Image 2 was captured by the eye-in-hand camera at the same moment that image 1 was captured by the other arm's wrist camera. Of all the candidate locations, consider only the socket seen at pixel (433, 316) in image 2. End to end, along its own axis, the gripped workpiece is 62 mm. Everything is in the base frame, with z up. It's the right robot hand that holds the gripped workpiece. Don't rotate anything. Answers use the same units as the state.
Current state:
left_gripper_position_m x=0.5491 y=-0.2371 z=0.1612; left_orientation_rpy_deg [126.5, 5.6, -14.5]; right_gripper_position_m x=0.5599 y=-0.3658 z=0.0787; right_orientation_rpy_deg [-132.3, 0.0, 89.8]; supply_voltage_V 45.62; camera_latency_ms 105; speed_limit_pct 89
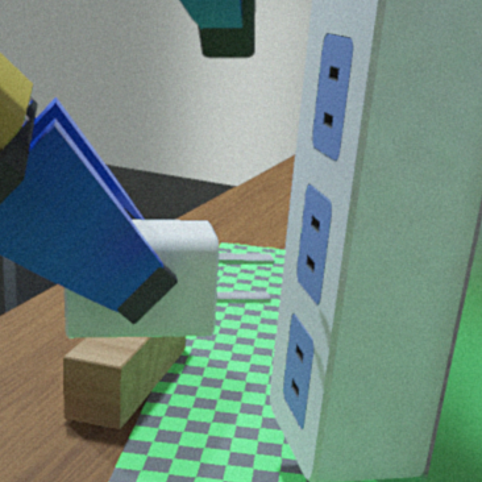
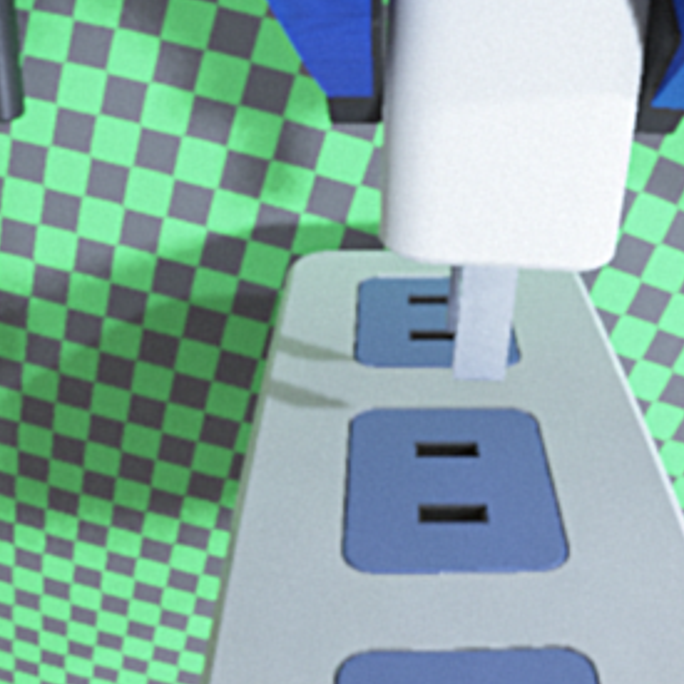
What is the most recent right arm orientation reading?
[-132.3, 0.0, 89.8]
